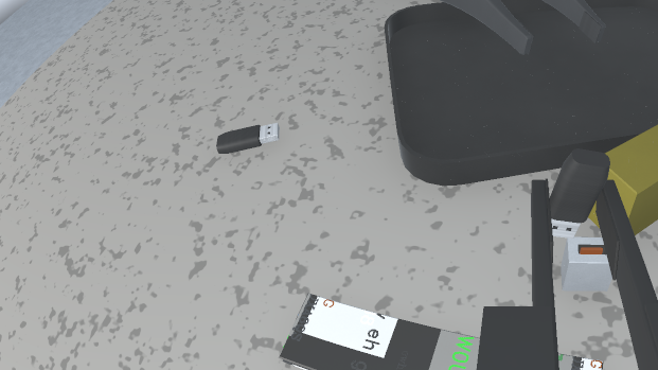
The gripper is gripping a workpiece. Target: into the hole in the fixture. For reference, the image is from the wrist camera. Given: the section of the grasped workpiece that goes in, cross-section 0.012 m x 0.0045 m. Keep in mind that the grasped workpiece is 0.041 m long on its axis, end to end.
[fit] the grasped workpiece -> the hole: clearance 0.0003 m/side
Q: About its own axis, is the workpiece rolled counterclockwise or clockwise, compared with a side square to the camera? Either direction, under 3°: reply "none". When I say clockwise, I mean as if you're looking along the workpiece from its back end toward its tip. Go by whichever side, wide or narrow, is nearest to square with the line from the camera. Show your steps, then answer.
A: Across its tip, its midline runs from (542, 230) to (572, 234)
Square to the camera, that would run from (543, 225) to (572, 239)
So it's rolled about 22° counterclockwise
=> Counterclockwise

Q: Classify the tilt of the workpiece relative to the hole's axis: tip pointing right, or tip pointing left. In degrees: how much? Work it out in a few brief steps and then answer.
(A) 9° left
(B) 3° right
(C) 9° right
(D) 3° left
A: Tip at (557, 232)
30 mm back along its center line: (581, 180)
If it were straight, that would be at (567, 178)
The difference has a component of 13.5 px right
At about 2.99 px/mm, that's 13.5 / 2.99 = 4.5 mm
Its back end leans asin(4.5 / 30) = 9° that way, so its tip points left
=> A

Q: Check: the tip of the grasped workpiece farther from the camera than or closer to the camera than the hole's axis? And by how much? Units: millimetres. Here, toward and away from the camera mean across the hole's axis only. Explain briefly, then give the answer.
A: Tip at (557, 232), hole at (592, 249)
Gap along the axis ≈ 23.3 mm
Pushed straight in, it lands at (551, 265)
Its miss has a component of 25.3 px closer to the camera
Scale that way ≈ 1.93 px/mm
Offset = 25.3 / 1.93 = 13.1 mm
=> 13.1 mm closer
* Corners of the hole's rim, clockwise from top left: (577, 244), (606, 244), (607, 254), (578, 254)
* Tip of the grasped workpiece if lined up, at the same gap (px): (602, 216)
